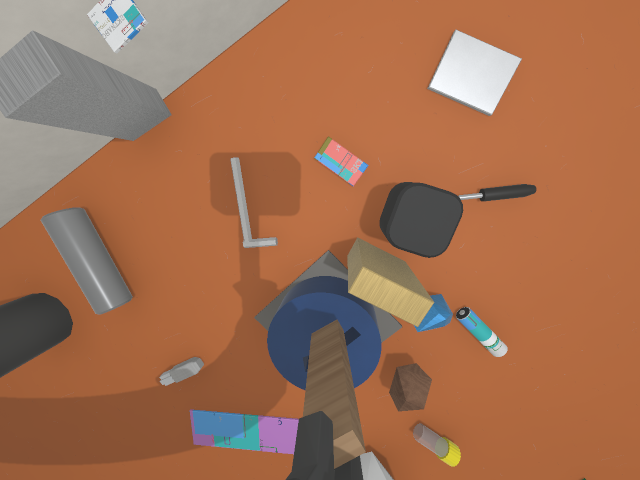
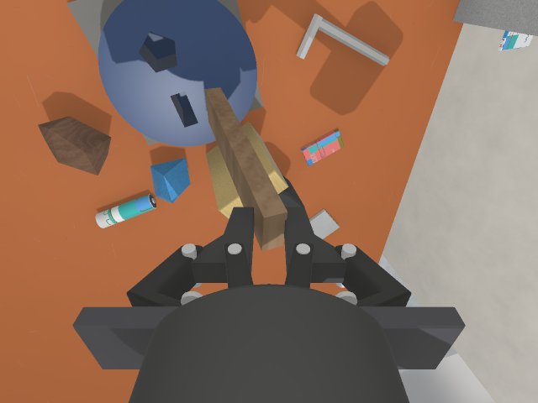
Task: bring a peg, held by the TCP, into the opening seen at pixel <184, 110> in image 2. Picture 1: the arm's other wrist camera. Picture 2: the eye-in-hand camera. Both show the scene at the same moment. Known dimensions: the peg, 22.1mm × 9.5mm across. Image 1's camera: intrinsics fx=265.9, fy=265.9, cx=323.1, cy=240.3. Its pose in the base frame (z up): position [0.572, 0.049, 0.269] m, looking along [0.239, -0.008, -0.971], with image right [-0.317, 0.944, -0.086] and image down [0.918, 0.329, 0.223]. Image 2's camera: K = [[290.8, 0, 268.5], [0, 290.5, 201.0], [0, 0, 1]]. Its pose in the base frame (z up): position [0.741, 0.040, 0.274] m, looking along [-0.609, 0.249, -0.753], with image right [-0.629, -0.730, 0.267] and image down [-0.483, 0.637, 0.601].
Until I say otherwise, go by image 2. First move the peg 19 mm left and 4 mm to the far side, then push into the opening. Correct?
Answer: No. Swing the peg's tail end 4° left and 9° to the near side, pivoting on its tip. Roll it 14° counterclockwise, as seen from its tail end. Then make that move, and slide it straight in.
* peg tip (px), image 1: (327,331)
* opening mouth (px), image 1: (346,338)
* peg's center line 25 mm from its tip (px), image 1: (328,347)
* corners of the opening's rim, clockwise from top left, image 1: (332,342), (352,326), (361,334), (340,351)
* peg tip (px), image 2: (214,105)
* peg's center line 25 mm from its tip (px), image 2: (224,126)
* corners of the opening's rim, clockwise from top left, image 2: (170,96), (184,91), (198,123), (184,127)
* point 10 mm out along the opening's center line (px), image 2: (185,115)
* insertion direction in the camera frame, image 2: [-0.27, -0.60, 0.75]
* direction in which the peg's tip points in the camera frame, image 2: [-0.35, -0.70, 0.63]
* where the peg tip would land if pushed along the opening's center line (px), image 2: (212,98)
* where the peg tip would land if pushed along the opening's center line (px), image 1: (328,323)

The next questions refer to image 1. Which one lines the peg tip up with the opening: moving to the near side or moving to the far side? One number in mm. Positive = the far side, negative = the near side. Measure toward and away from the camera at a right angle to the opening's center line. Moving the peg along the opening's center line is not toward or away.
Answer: 12

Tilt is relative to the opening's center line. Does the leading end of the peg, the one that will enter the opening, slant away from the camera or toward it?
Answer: away
